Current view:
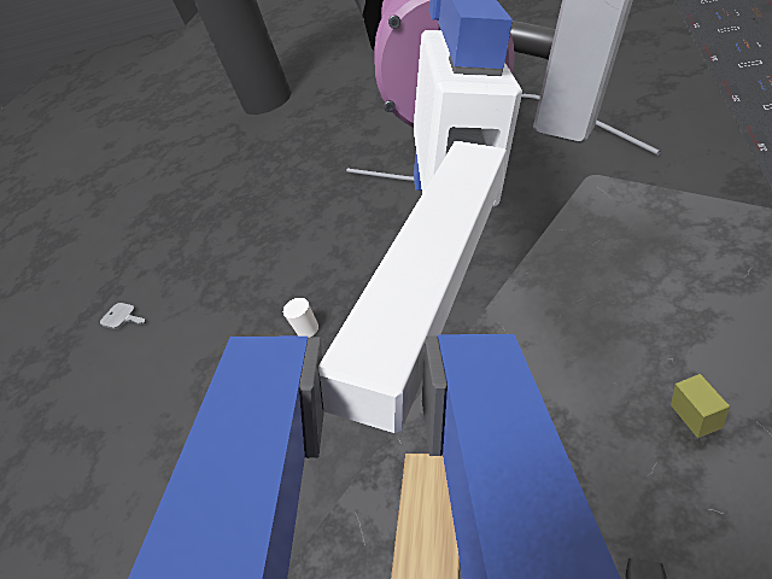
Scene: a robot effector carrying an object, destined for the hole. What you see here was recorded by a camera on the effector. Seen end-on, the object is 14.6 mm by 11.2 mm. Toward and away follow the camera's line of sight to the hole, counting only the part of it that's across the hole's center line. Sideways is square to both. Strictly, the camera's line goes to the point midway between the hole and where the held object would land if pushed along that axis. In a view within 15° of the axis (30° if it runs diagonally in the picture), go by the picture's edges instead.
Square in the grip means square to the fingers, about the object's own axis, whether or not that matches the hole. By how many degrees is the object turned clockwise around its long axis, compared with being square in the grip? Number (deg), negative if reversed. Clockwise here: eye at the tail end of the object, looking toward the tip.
-0.4

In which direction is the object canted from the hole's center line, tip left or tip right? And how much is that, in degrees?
right, 19.8°

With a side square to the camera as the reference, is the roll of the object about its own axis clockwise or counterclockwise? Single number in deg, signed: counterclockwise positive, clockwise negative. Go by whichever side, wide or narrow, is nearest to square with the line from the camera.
17.9

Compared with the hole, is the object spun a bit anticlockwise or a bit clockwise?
anticlockwise

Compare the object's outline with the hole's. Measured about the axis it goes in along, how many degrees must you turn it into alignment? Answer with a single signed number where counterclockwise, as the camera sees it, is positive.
-2.6 degrees

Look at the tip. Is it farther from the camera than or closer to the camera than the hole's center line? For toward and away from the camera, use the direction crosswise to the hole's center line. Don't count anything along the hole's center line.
closer

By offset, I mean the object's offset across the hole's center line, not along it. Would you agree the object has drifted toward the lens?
Yes

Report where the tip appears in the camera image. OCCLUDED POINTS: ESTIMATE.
(478, 162)

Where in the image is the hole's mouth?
(472, 147)

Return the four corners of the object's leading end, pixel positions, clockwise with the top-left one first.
(457, 142), (504, 149), (499, 181), (454, 173)

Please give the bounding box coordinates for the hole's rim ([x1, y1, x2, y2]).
[444, 126, 501, 166]

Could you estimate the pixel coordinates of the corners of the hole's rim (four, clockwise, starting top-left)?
(449, 126), (501, 129), (494, 166), (444, 164)

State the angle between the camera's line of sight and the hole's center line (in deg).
25.6°

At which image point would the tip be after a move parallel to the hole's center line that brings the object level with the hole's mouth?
(471, 142)
